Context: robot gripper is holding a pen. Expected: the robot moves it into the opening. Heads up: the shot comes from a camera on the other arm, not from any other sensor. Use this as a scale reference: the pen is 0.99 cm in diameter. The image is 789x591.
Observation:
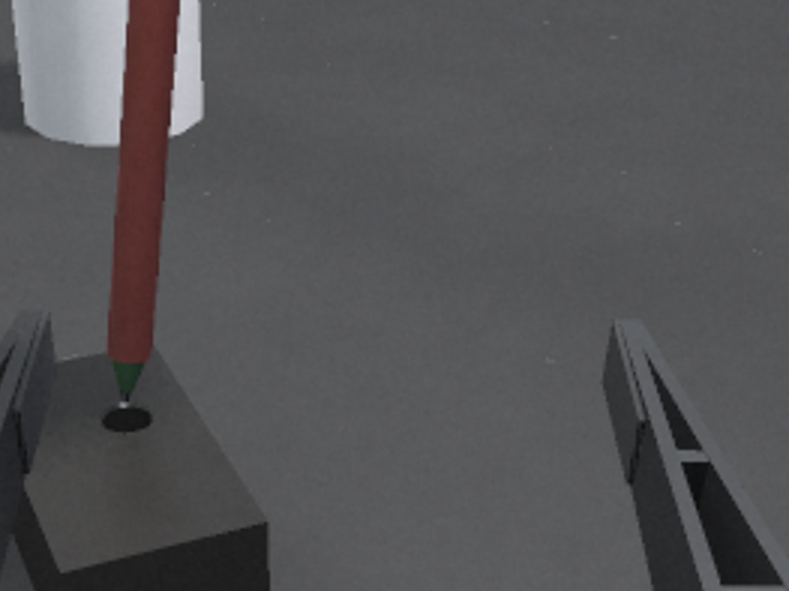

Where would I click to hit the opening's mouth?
(127, 417)
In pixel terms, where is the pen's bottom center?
(125, 402)
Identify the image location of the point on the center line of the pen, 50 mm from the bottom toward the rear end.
(140, 192)
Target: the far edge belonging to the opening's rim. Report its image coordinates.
(126, 404)
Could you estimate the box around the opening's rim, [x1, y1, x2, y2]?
[102, 403, 151, 430]
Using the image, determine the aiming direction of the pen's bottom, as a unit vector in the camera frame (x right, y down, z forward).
[-0.13, 0.87, 0.48]
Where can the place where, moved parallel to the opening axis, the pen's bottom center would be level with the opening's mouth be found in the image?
(126, 411)
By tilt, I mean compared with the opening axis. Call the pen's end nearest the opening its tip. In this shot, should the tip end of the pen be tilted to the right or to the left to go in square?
It should be tilted to the right.
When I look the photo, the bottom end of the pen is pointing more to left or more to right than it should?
left
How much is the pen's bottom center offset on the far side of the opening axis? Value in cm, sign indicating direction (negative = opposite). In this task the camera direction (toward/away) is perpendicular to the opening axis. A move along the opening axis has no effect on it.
0.22
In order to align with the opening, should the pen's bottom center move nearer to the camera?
Yes
